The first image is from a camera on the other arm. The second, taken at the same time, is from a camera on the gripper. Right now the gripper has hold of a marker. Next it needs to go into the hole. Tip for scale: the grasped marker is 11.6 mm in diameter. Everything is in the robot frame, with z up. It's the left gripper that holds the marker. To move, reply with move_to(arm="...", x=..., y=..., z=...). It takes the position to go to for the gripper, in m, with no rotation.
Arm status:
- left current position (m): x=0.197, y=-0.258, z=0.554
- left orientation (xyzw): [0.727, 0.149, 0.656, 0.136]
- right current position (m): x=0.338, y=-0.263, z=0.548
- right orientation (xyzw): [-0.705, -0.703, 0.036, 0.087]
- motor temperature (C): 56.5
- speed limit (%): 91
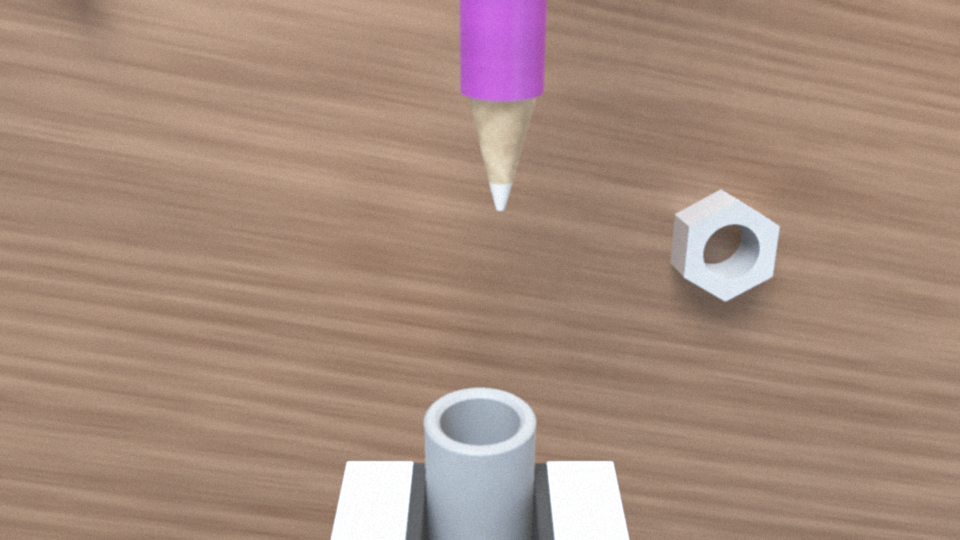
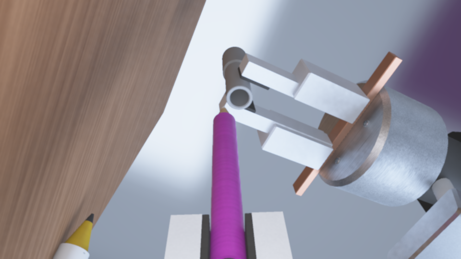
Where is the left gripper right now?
x=0.197, y=-0.258, z=0.554
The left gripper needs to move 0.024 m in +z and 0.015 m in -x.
move_to(arm="left", x=0.182, y=-0.258, z=0.578)
